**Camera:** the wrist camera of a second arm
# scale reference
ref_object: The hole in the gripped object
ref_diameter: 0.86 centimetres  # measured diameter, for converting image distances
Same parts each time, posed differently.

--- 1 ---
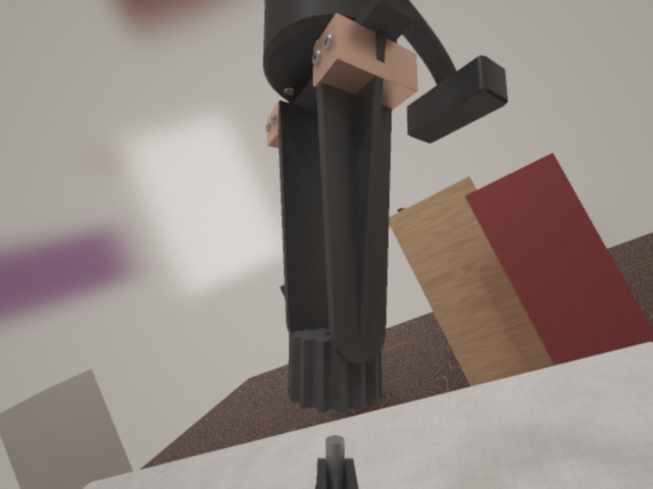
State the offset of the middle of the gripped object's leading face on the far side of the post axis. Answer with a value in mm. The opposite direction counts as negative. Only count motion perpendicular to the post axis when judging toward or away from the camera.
0
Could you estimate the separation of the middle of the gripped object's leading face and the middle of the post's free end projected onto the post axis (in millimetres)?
17 mm

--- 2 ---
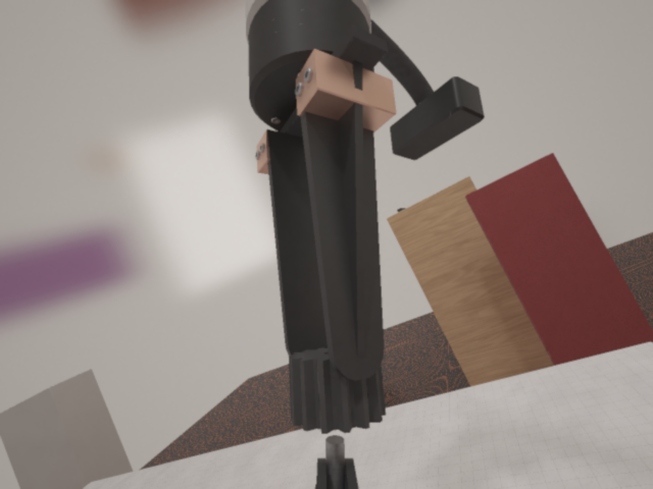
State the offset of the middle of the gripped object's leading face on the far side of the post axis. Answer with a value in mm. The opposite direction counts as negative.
0
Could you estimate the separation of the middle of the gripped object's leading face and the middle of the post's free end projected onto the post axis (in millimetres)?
9 mm

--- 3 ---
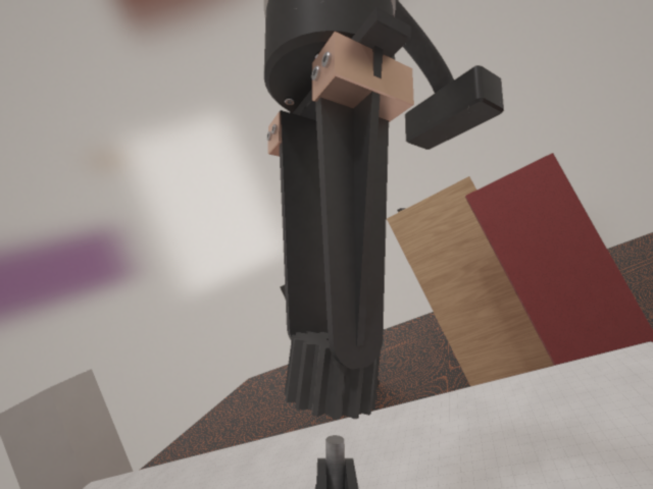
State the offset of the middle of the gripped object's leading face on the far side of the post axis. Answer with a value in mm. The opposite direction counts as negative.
4
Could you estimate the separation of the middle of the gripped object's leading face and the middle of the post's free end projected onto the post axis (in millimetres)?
14 mm

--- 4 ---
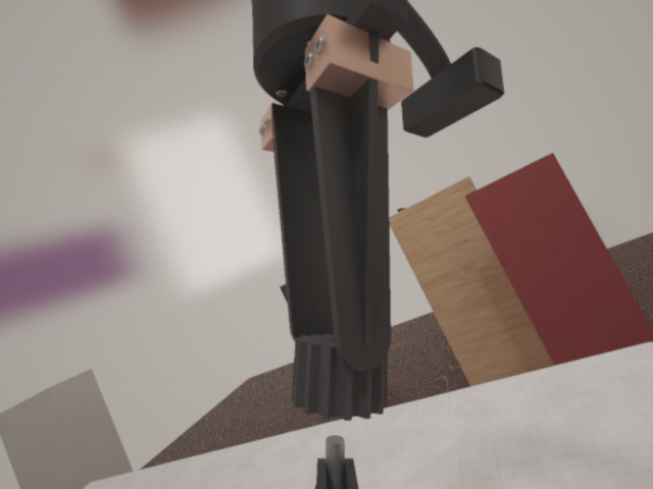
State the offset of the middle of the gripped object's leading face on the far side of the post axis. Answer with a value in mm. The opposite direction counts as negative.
-1
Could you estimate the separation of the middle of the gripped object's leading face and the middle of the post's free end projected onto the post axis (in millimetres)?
15 mm

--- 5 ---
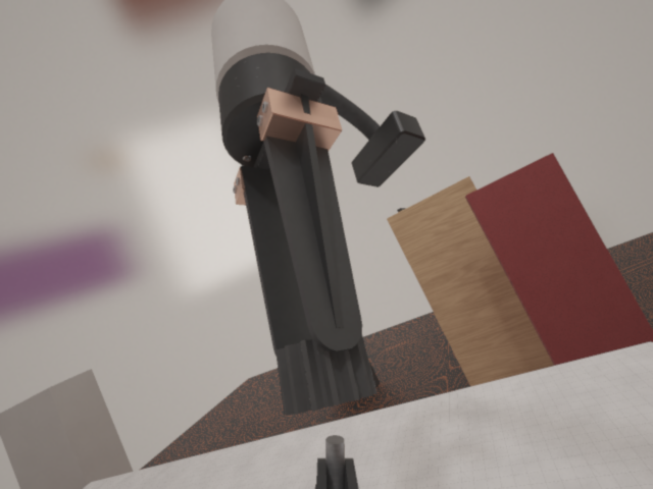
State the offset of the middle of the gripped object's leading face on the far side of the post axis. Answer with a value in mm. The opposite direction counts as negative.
-1
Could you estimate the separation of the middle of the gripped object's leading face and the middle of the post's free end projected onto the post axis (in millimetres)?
14 mm

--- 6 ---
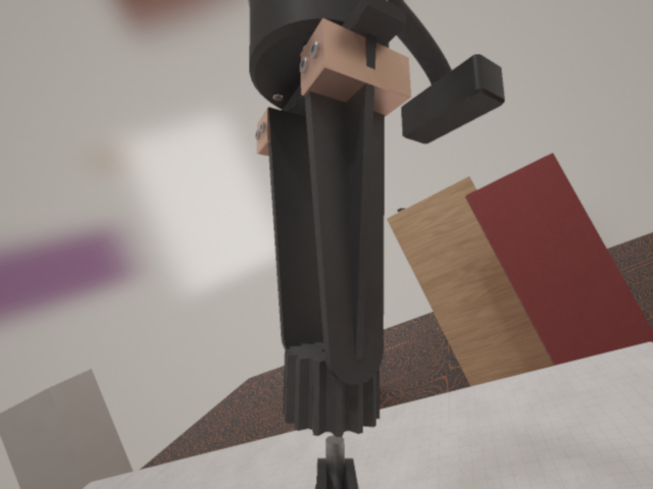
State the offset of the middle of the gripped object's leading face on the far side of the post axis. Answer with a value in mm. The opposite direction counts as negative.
-3
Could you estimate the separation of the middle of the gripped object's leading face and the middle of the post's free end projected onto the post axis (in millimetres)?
11 mm

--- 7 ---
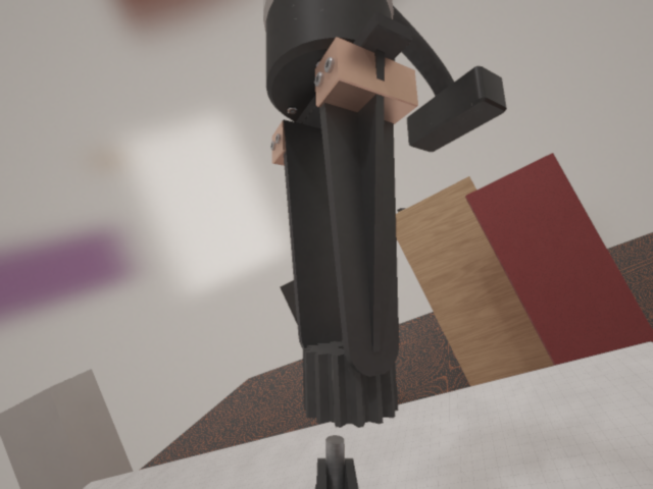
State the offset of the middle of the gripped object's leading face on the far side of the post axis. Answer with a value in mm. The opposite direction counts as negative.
1
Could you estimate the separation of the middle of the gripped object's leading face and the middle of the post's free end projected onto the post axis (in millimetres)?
11 mm

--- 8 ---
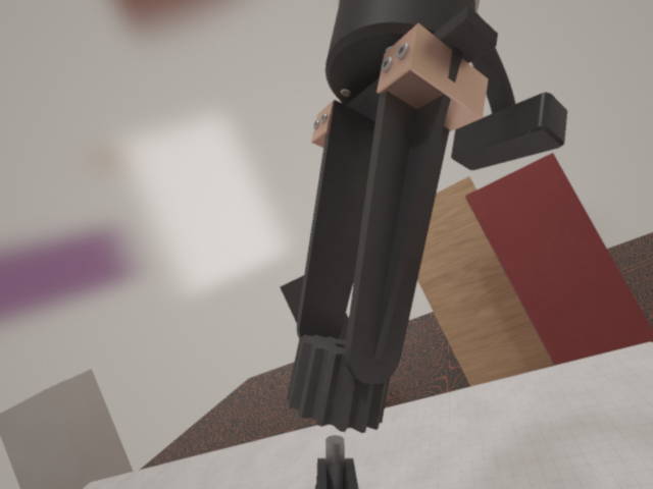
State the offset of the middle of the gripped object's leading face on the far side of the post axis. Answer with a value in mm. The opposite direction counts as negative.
-3
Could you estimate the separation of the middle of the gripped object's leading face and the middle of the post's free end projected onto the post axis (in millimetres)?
13 mm
